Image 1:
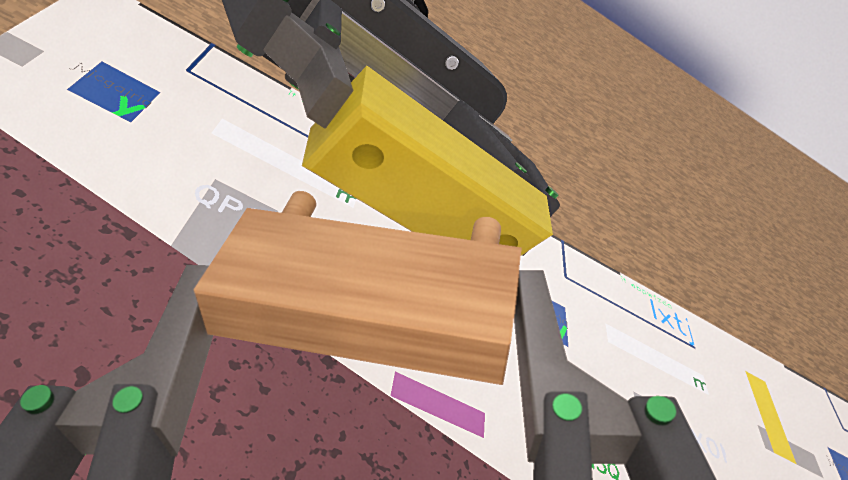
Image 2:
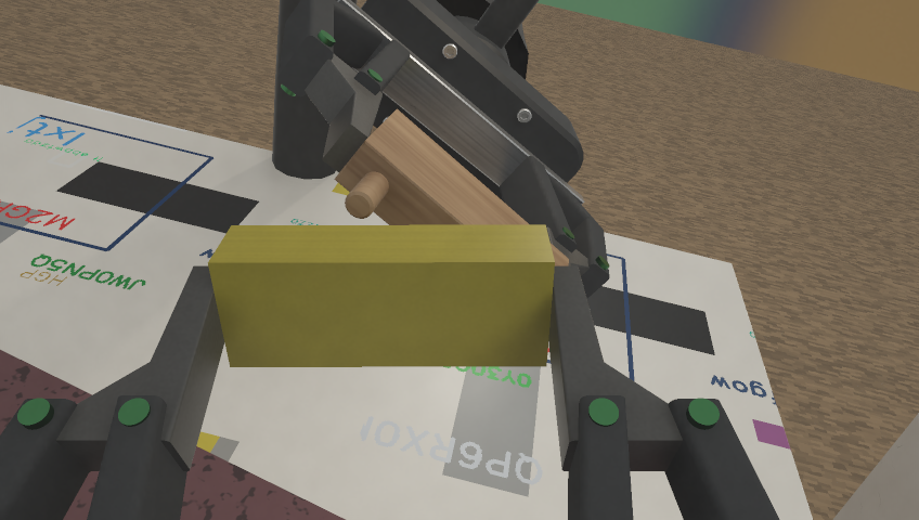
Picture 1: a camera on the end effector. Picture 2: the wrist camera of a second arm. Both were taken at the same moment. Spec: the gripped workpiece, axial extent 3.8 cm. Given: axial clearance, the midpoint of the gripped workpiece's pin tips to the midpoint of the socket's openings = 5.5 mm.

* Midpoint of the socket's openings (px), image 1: (440,203)
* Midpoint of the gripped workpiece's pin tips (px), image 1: (394,212)
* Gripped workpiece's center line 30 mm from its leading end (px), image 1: (360,307)
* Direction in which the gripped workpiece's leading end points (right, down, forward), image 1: [0.19, -0.64, 0.74]
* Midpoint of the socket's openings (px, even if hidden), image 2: (389,263)
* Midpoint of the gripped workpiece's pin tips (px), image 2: (437,272)
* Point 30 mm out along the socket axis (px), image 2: (400,200)
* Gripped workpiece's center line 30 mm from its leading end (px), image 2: (464,214)
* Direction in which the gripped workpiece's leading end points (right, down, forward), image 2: [-0.20, 0.46, -0.86]
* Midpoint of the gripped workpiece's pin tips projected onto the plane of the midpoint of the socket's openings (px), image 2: (436,285)
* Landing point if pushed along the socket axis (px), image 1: (395,196)
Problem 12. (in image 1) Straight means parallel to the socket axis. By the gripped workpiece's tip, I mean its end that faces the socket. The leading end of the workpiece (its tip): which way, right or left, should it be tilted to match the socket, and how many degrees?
Left, 10°
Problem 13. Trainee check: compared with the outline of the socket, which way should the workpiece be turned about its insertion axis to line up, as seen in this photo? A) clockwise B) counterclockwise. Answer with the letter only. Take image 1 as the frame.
A
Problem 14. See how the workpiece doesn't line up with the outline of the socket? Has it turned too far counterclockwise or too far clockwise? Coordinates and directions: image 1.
counterclockwise
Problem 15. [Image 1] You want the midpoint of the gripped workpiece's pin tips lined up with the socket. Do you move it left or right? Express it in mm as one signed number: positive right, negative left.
10.7
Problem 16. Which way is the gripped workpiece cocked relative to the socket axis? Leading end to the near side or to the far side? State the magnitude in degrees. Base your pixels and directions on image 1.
Far side, 6°
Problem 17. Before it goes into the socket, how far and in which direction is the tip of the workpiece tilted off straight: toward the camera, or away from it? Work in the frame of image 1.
6° away from the camera
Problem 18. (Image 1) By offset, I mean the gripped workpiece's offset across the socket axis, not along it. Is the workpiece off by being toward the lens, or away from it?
Toward the lens, 1.7 mm.
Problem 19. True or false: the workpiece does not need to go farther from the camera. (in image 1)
False
